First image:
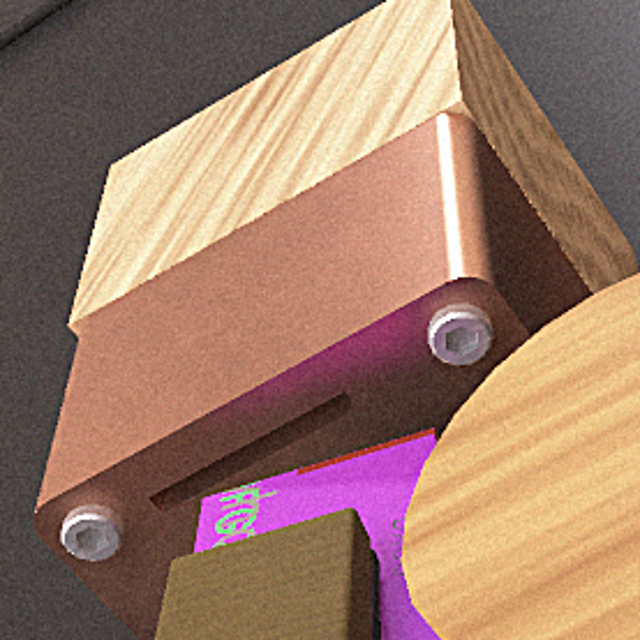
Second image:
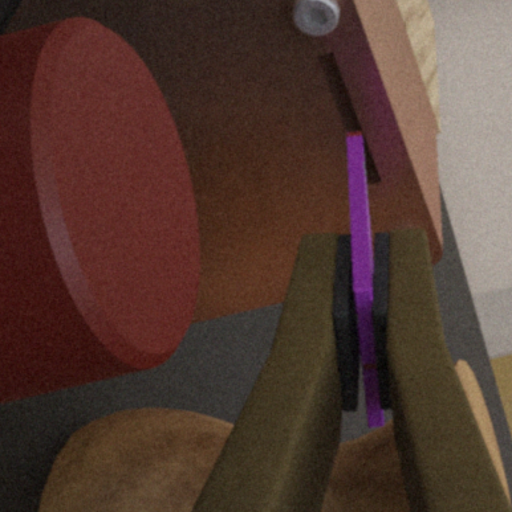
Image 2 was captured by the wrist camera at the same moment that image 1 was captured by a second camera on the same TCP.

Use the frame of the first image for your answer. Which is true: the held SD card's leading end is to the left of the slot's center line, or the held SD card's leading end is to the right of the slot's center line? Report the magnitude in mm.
7.1 mm right
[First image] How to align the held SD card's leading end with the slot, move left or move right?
left
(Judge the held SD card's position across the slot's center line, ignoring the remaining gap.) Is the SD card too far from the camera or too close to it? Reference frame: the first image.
Too close to the camera, by 4.3 mm.
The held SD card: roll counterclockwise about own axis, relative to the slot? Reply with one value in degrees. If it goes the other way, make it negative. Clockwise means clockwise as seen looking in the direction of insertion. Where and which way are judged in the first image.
-13
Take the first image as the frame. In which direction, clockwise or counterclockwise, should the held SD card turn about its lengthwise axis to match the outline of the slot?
counterclockwise
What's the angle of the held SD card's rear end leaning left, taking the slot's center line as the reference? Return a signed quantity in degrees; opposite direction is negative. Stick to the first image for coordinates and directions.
1
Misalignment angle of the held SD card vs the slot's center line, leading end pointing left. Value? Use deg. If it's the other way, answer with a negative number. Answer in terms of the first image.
-1
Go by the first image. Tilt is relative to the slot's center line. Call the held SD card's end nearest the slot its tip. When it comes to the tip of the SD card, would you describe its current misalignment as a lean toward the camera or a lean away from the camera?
Away
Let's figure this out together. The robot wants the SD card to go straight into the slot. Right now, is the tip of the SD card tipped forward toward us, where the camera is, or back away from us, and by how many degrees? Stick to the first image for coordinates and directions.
Back away from us, 3 degrees.
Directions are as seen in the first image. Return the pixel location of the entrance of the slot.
(251, 453)
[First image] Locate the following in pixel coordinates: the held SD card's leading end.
(321, 470)
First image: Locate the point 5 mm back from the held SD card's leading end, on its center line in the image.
(319, 500)
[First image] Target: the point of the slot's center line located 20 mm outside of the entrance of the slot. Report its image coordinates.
(239, 585)
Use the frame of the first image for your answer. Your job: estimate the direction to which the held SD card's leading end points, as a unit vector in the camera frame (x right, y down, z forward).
[-0.05, -0.46, 0.89]
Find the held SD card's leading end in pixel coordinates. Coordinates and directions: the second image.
(360, 197)
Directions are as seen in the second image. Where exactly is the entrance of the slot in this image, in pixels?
(350, 121)
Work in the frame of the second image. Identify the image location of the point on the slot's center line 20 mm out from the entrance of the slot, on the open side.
(345, 207)
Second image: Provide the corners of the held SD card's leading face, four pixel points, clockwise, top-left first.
(346, 131), (361, 130), (373, 258), (359, 260)
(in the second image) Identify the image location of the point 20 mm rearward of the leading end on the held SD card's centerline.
(365, 293)
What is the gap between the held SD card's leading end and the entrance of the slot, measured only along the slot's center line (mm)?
7.8
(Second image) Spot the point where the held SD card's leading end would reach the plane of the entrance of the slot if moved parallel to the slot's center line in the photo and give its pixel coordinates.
(361, 165)
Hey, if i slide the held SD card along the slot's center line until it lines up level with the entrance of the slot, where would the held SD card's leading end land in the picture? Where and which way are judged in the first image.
(323, 422)
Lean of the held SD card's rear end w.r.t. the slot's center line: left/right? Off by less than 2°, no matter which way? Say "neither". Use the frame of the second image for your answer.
right
